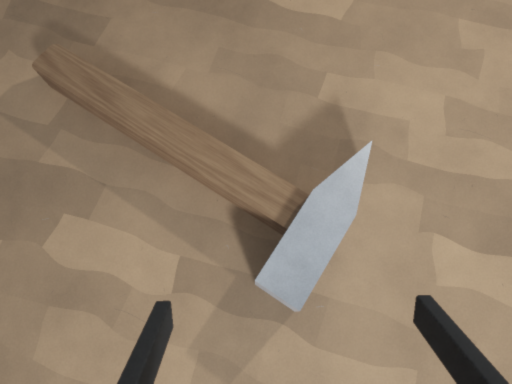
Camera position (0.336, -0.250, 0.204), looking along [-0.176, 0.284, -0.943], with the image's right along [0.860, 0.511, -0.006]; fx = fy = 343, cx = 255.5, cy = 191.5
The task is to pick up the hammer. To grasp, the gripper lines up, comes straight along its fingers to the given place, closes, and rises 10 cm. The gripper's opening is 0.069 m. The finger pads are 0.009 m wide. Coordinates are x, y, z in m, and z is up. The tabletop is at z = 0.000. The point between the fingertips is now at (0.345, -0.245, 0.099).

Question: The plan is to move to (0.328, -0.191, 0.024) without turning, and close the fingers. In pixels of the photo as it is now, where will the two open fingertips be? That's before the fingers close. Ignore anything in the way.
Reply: (236, 207) and (362, 204)

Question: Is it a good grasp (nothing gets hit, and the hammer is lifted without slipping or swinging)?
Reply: No

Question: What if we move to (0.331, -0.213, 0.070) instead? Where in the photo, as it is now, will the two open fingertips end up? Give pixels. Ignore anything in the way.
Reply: (207, 223) and (379, 219)

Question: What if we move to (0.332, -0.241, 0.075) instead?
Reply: (165, 285) and (355, 281)

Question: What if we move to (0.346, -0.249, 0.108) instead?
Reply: (158, 331) and (425, 325)

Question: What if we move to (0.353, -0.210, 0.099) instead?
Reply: (259, 225) and (480, 220)
